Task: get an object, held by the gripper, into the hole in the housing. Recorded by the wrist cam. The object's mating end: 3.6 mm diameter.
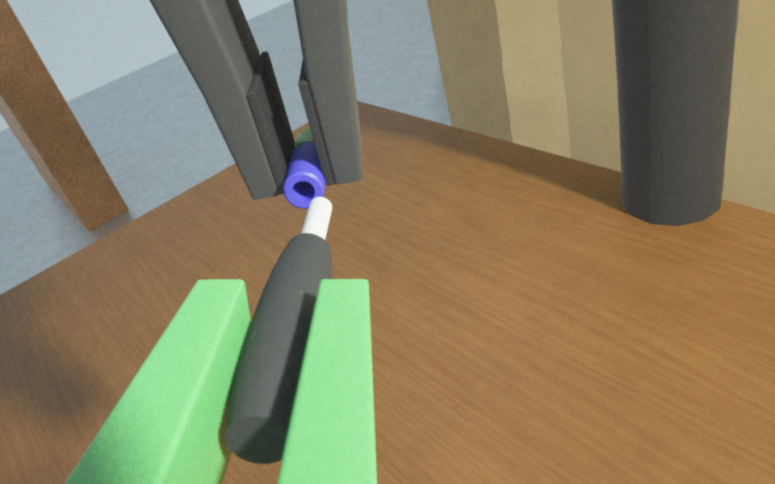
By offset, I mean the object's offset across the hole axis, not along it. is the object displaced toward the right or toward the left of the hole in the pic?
toward the right
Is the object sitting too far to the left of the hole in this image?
No
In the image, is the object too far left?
No
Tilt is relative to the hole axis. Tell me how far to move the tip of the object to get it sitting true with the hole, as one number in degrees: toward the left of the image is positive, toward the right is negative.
3°
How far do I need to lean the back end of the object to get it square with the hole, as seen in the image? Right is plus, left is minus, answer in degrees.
3°
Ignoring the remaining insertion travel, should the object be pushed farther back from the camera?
Yes.
